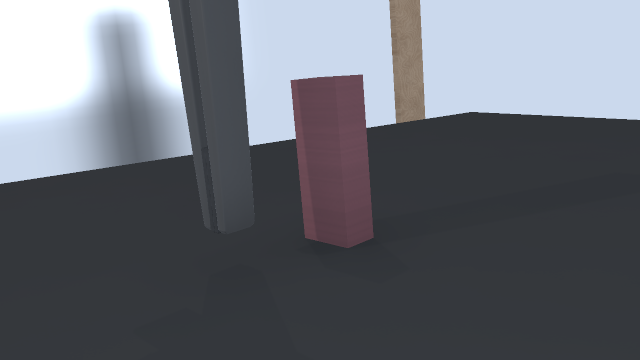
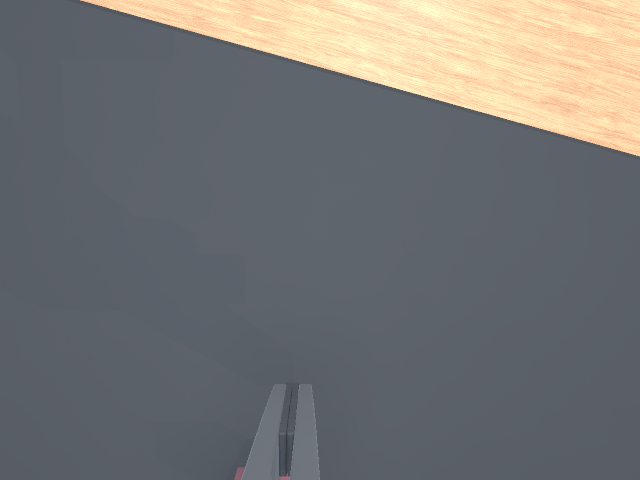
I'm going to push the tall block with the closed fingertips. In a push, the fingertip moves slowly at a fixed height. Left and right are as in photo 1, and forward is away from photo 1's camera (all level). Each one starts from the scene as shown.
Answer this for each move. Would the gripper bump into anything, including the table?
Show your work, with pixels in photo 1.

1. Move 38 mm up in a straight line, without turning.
Path of the gripper's tip: [230, 228] to [218, 133]
Height above the table: 15 mm to 53 mm
Nothing is in the way.
Answer: No

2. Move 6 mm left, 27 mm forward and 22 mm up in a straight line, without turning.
Path of the gripper's tip: [230, 228] to [219, 162]
Height above the table: 15 mm to 38 mm
Nothing is in the way.
Answer: No
